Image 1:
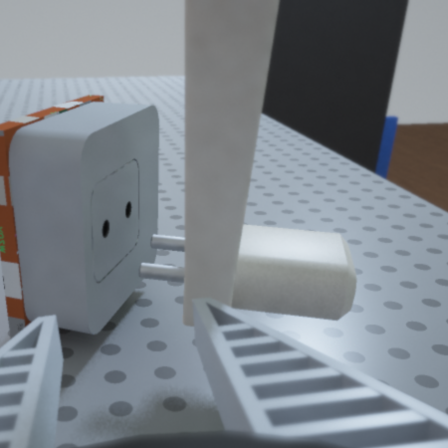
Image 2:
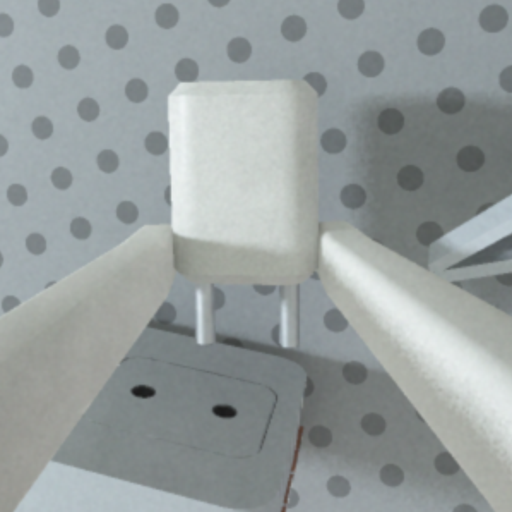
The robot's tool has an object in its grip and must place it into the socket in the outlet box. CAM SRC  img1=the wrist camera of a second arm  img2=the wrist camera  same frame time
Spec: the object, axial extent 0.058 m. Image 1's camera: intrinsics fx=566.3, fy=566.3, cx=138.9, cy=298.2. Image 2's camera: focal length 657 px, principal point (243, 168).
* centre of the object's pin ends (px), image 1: (145, 255)
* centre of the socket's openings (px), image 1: (117, 218)
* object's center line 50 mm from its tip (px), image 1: (317, 273)
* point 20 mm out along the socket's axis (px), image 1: (177, 226)
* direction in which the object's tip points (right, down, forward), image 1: [-0.98, -0.12, 0.15]
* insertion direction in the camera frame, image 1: [-0.94, -0.16, 0.31]
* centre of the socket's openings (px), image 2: (183, 401)
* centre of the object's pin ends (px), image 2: (247, 344)
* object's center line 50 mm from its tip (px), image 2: (243, 120)
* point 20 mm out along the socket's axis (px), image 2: (194, 316)
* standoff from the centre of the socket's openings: 14 mm
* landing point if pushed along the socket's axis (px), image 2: (239, 400)
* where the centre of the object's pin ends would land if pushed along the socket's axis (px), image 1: (103, 249)
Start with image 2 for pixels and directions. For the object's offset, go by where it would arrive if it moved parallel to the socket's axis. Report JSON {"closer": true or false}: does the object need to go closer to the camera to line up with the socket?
{"closer": true}
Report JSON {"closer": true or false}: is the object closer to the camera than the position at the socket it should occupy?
{"closer": false}
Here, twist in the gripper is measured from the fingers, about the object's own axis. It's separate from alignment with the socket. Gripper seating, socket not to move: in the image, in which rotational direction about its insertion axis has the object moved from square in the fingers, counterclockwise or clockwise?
Clockwise
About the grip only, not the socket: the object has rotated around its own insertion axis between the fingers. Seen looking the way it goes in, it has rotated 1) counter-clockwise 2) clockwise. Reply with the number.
2
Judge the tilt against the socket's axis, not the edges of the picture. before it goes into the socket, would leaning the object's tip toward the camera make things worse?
yes
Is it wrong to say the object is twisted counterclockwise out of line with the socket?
No
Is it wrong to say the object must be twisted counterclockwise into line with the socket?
Yes
